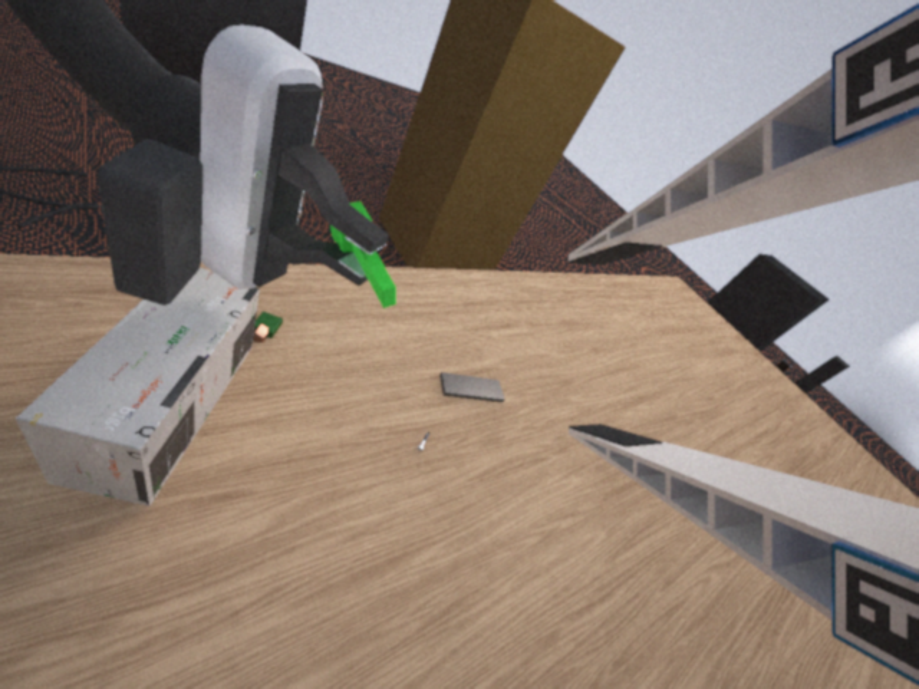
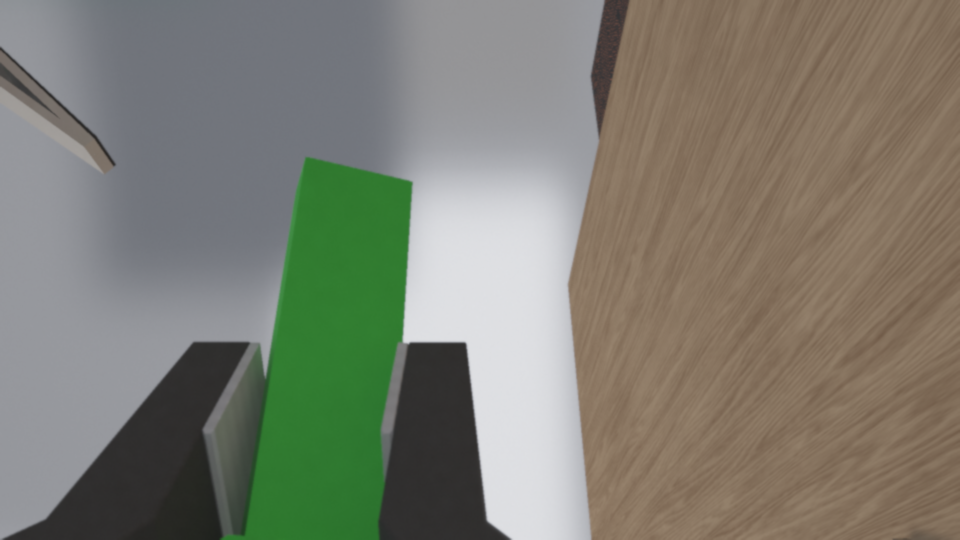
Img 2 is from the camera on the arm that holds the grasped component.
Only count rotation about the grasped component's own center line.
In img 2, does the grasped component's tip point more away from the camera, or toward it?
Away
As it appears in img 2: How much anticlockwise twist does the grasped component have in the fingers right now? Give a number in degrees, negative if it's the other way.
-21
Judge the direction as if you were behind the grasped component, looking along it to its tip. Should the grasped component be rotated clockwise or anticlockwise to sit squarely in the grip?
Anticlockwise
